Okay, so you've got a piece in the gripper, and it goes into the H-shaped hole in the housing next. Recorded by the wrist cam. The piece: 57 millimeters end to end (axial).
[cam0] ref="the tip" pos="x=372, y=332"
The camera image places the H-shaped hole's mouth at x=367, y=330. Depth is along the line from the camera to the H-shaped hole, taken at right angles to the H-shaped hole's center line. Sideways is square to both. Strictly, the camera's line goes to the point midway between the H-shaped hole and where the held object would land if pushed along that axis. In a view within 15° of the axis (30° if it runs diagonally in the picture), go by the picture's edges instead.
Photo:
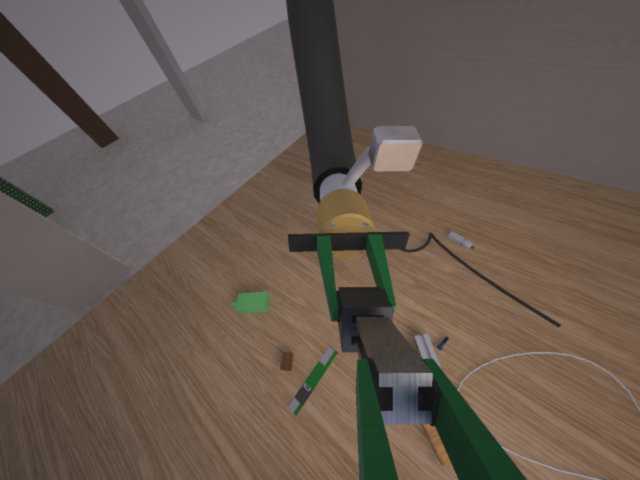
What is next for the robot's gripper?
Swing the piece's rear end 3° to the left and 7° away from the viewer, pivoting on its tip. Move the piece 2.5 mm to the left and 3.0 mm away from the viewer. Then push it straight in.
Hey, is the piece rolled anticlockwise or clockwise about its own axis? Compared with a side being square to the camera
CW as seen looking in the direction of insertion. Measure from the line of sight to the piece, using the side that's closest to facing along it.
clockwise
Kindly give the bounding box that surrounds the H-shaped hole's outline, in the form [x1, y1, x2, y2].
[351, 316, 383, 344]
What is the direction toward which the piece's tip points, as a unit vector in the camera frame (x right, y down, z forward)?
[0.00, -0.05, 1.00]
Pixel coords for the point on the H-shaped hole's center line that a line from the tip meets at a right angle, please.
x=370, y=338
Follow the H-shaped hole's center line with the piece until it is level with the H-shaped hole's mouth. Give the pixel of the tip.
x=369, y=325
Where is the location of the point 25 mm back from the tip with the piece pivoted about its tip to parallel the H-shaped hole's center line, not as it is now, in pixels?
x=382, y=360
